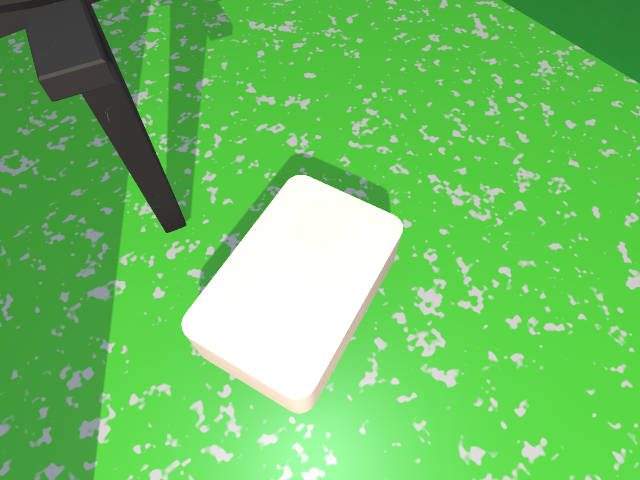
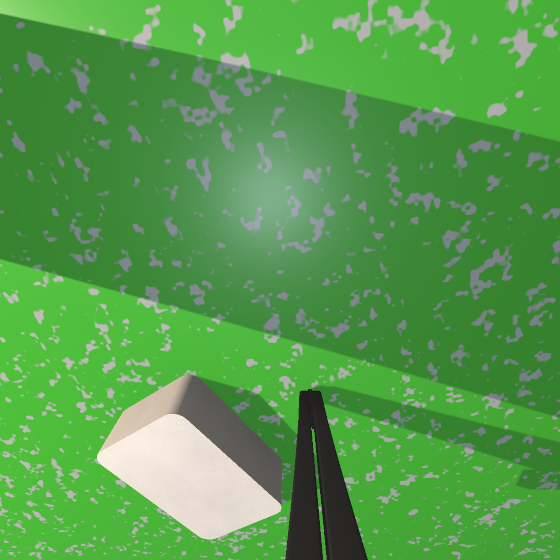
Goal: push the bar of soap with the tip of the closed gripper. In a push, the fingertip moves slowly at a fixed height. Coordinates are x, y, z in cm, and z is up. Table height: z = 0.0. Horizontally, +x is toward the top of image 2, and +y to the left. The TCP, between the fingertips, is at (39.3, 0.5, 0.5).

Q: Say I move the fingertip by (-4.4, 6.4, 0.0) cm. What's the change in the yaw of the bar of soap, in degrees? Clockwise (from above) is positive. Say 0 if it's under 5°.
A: 0

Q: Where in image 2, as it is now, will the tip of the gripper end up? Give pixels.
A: (197, 451)
